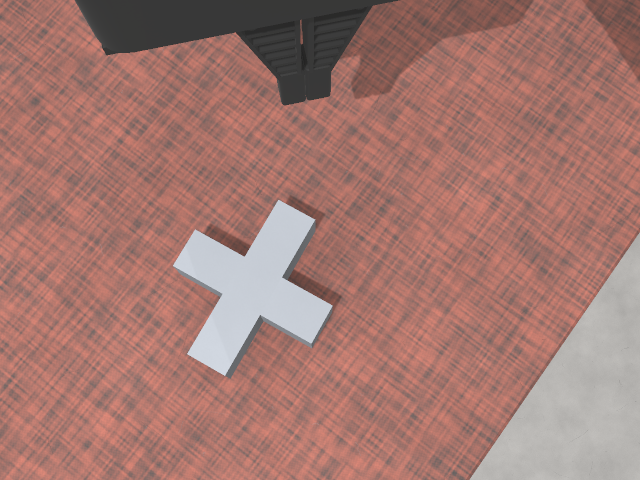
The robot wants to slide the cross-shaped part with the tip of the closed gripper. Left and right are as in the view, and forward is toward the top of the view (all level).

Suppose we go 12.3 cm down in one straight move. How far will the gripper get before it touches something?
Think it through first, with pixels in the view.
Path of the gripper's tip: (303, 88) to (308, 178)
Height above the table: 16.0 cm to 3.7 cm
Nothing is in the way.
Answer: All the way
